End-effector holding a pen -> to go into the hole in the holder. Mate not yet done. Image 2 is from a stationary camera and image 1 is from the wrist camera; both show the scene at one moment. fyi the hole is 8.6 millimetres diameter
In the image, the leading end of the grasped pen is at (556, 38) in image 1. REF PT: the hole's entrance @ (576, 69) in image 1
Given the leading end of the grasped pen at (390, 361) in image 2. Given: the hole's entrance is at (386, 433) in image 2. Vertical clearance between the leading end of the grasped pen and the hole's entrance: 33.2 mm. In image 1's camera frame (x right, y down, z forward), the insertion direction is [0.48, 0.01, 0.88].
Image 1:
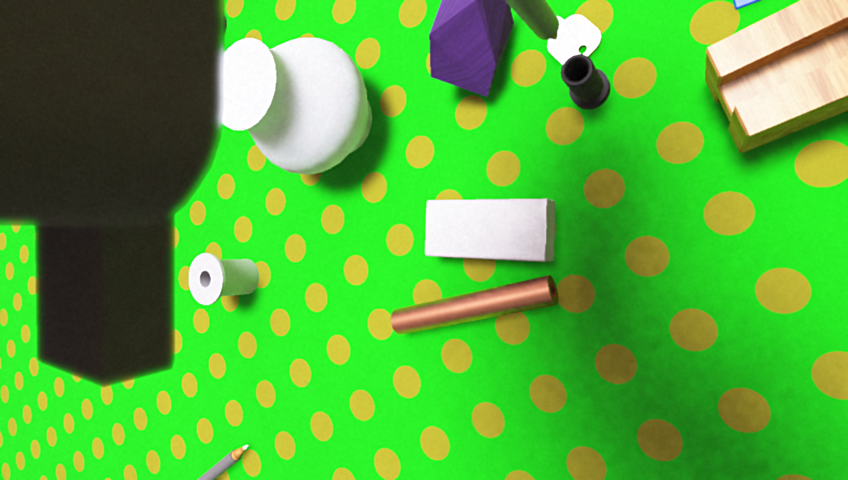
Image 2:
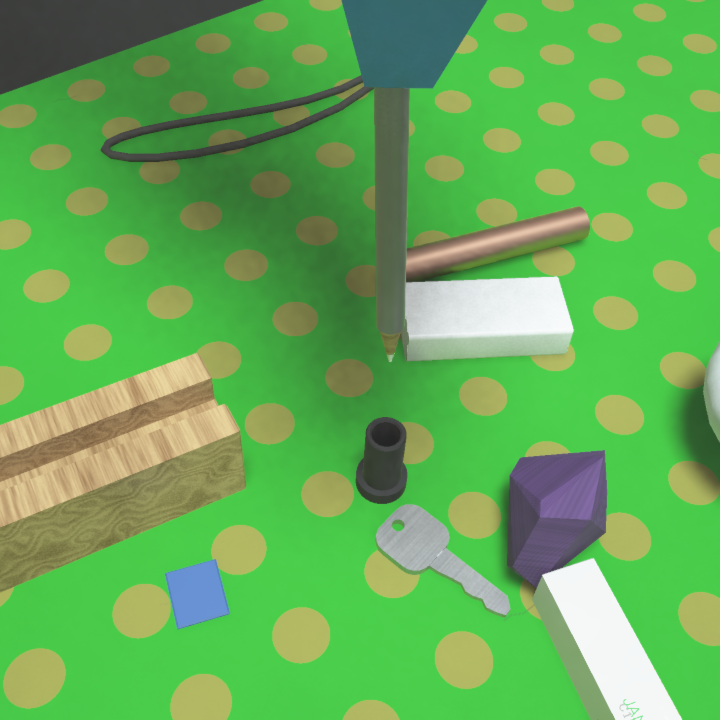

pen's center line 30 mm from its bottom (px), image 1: (532, 8)
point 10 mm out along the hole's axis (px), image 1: (570, 60)
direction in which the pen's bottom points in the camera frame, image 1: [0.44, -0.11, 0.89]
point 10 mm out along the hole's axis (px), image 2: (388, 413)
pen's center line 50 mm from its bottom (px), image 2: (391, 208)
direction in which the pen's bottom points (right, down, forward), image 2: [0.02, 0.70, 0.71]
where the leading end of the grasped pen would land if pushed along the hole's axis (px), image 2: (383, 430)
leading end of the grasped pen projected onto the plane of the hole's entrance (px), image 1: (578, 72)
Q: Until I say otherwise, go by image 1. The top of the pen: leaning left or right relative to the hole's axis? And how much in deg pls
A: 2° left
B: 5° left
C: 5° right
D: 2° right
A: D
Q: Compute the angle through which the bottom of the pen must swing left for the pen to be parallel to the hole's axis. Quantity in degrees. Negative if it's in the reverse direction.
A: -2
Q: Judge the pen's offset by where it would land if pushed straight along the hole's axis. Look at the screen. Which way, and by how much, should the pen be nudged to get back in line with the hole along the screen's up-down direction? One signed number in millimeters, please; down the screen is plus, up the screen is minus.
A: -1.1 mm
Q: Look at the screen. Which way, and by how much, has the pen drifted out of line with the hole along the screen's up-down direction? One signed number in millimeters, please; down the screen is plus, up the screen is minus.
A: +1.1 mm
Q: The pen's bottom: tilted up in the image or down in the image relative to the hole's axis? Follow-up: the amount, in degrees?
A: up, 7°
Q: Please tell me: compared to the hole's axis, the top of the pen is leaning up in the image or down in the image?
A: down
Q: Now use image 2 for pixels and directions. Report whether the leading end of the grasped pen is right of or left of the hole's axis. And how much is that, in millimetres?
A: left, 1.0 mm
